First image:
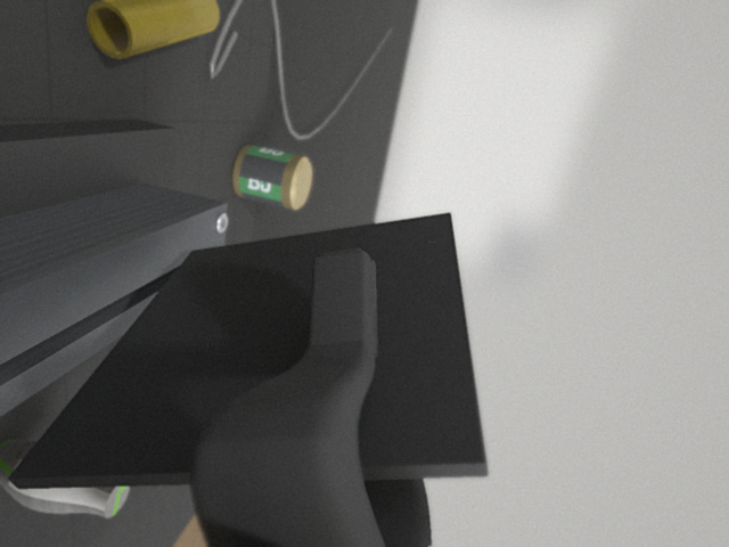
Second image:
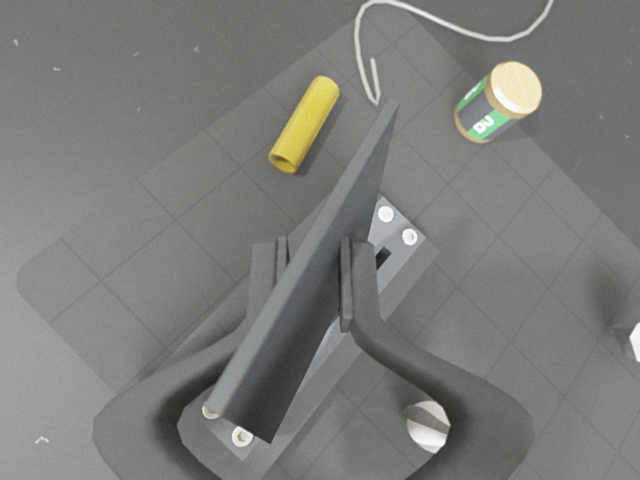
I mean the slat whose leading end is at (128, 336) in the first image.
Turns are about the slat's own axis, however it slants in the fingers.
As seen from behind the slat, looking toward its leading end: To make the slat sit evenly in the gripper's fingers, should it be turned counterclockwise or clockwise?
Counterclockwise
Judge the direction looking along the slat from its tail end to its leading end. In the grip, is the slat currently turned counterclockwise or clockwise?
Clockwise
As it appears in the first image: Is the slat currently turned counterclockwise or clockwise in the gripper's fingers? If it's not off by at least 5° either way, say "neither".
Clockwise
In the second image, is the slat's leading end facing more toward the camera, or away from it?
Away
